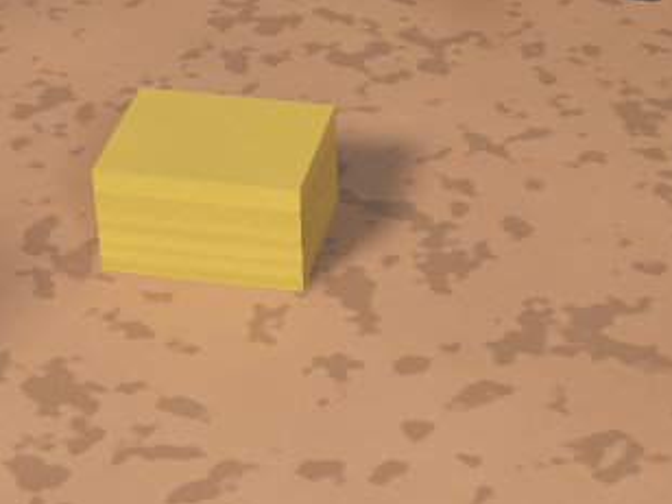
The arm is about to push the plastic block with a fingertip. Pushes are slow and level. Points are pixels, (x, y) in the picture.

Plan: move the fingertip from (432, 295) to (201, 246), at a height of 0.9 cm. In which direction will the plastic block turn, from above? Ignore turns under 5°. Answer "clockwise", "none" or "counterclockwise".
clockwise
